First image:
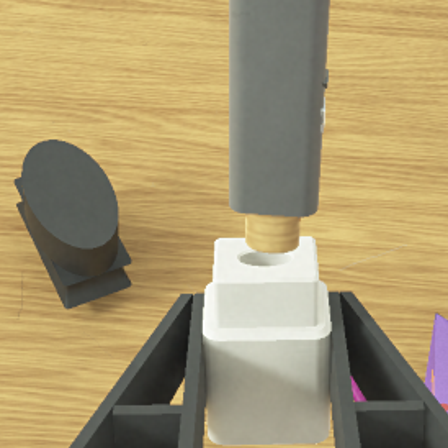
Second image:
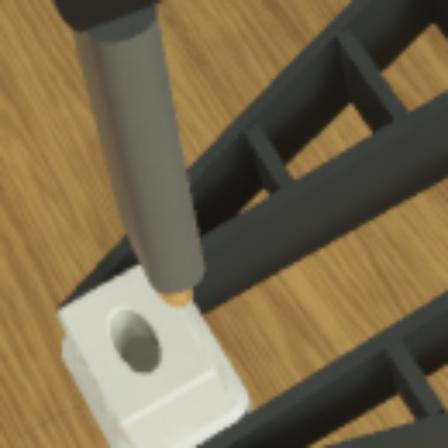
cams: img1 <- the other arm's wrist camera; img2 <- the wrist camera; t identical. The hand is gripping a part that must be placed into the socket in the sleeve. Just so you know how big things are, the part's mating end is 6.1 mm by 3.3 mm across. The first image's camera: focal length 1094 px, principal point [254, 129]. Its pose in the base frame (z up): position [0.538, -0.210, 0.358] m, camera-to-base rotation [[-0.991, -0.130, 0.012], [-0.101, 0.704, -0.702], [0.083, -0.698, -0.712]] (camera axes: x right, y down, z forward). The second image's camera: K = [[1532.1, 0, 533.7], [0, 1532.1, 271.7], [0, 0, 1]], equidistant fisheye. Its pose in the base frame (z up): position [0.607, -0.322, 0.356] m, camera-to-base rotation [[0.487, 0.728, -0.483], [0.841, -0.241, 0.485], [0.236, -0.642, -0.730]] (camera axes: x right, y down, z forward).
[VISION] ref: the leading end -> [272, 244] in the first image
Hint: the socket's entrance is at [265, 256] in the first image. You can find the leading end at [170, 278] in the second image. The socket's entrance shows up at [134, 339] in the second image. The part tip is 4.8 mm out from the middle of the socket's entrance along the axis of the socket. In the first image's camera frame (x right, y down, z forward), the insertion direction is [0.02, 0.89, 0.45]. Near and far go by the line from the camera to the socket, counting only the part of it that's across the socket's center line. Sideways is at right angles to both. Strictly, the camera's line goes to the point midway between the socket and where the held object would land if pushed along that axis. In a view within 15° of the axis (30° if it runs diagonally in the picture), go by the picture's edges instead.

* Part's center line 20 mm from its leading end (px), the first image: [276, 91]
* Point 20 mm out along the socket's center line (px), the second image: [75, 227]
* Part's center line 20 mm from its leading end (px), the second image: [136, 131]
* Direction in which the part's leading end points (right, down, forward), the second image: [-0.08, 0.50, 0.86]
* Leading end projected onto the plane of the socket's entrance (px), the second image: [181, 303]
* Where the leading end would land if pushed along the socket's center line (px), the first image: [272, 280]

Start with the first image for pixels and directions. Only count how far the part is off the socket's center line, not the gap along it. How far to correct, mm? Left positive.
0.8 mm

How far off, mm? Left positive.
-0.8 mm

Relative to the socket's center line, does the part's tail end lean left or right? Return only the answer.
Right

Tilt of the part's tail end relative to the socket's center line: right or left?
Right

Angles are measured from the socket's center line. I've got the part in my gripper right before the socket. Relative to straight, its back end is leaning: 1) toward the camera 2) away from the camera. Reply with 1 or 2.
1

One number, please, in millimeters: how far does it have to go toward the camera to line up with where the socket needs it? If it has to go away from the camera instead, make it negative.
-4.9 mm

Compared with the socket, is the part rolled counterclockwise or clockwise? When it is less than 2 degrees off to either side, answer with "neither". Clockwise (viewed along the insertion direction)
Clockwise

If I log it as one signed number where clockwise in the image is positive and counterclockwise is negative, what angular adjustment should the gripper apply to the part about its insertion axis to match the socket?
-5°

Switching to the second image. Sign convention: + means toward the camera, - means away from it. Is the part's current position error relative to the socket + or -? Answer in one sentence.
The error is -.

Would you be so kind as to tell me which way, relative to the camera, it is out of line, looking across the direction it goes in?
Away from the camera
